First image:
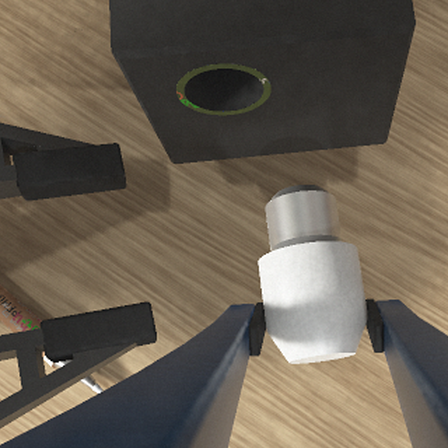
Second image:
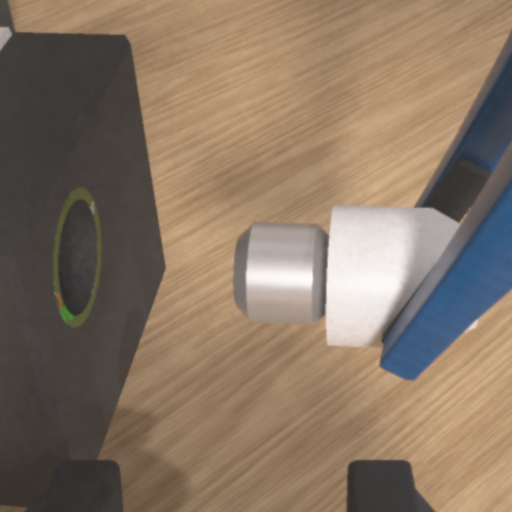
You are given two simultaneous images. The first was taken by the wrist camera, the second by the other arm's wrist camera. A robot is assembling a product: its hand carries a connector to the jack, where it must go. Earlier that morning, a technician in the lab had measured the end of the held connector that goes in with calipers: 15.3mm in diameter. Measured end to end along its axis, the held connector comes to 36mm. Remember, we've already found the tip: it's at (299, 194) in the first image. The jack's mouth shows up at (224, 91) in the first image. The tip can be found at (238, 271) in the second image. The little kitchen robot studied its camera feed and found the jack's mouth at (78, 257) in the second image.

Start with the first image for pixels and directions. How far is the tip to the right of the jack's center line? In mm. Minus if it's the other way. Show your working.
Tip at (299, 194), jack at (224, 91)
Gap along the axis ≈ 18.9 mm
Pushed straight in, it lands at (290, 114)
Its miss has a component of 63.9 px to the right
Scale that way ≈ 4.73 px/mm
Offset = 63.9 / 4.73 = 13.5 mm
=> +13.5

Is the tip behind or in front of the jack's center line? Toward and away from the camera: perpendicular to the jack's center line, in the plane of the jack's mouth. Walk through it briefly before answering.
The first image: tip at (299, 194), jack at (224, 91)
The second image: tip at (238, 271), jack at (78, 257)
Let g be the gap along the axis, d the offset away from the first image's camera, and s the offset to the right in the first image
s ≈ 13.5 mm
In the first image it looks 21.6 mm out along the axis: 0.86 g + 0.52 d - 0.03 s = 21.6
In the second image it looks 0.8 mm across the axis (down is positive): 0.8 d - 0.6 s = 0.8
Solving: g = 18.9 mm, d = 11.1 mm
=> behind

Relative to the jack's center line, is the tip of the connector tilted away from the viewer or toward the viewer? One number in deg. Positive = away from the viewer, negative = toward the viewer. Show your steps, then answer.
If it were straight, the connector would be seen about 68° from end-on
It's seen about 69° from end-on
Its back end leans 69 - 68 = 1° away from the viewer, so its tip points toward the viewer
=> -1

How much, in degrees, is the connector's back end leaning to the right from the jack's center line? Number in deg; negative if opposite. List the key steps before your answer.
Tip at (299, 194)
30 mm back along its center line: (318, 331)
If it were straight, that would be at (313, 331)
The difference has a component of 5.0 px to the right
At about 4.87 px/mm, that's 5.0 / 4.87 = 1.0 mm
Its back end leans asin(1.0 / 30) = 2° that way, so its tip points to the left
=> +2
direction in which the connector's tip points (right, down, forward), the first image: [-0.14, -0.97, 0.20]
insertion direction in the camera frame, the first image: [-0.11, -0.97, 0.21]
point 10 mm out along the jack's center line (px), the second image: (150, 261)
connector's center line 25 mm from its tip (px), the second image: (405, 278)
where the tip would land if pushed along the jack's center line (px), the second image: (117, 264)

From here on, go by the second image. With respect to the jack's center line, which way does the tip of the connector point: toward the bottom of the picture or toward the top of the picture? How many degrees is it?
down, 1 deg

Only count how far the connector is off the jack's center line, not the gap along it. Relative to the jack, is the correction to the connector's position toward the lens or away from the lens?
Toward the lens
